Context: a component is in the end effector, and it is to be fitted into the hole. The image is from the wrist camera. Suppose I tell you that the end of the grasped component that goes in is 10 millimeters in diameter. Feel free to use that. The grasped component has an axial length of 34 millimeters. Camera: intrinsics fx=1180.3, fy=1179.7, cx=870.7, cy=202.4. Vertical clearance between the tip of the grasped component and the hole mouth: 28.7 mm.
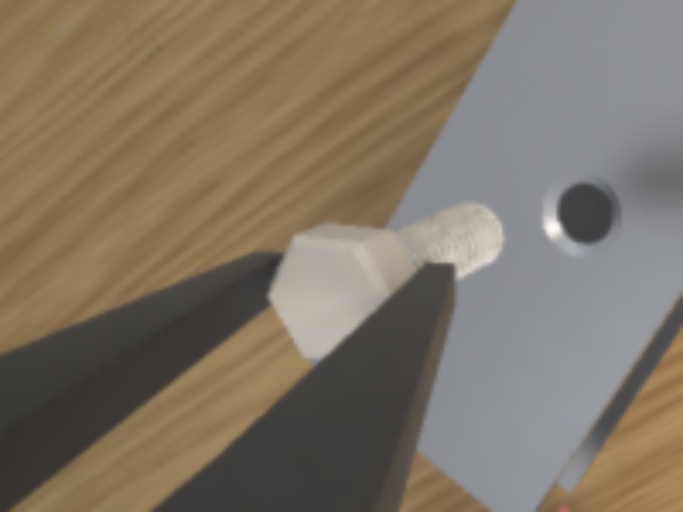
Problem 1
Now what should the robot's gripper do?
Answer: Swing the component's back end 5° toward the top of the picture, pivoting on its tip. Move the component 0.23 cm toward the bottom of the picture and 0.21 cm to the near side. Then push it straight in.

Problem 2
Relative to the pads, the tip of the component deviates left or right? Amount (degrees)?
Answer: 15° right
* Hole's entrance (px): (581, 214)
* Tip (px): (474, 233)
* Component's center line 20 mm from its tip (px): (395, 270)
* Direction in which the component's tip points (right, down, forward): [0.19, -0.22, 0.96]
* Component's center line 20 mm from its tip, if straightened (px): (389, 259)
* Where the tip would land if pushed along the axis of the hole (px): (567, 205)
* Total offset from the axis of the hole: 0.31 cm
